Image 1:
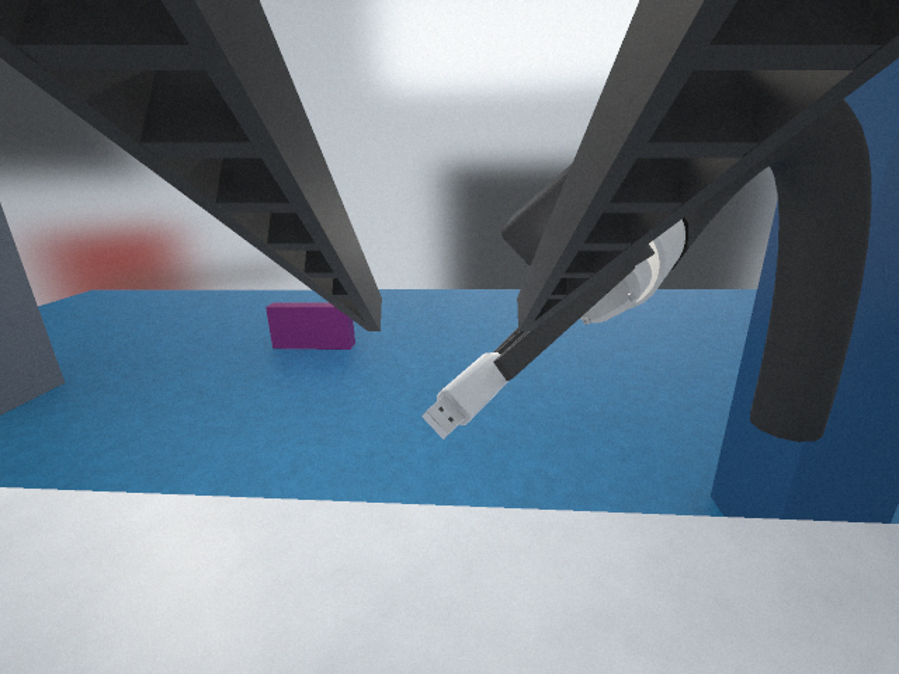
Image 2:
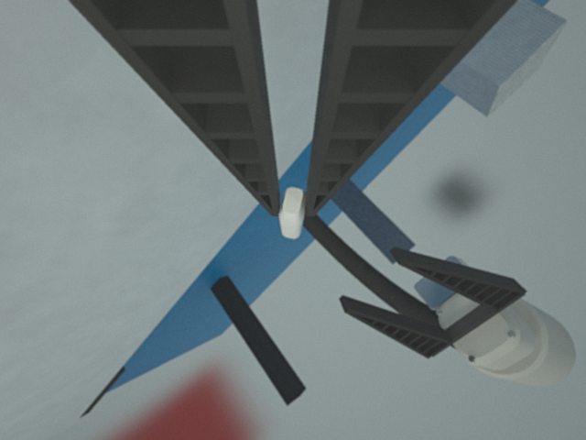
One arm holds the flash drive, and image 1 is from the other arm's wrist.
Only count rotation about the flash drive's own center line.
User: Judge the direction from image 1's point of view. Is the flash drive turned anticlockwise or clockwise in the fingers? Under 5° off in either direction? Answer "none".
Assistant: Anticlockwise
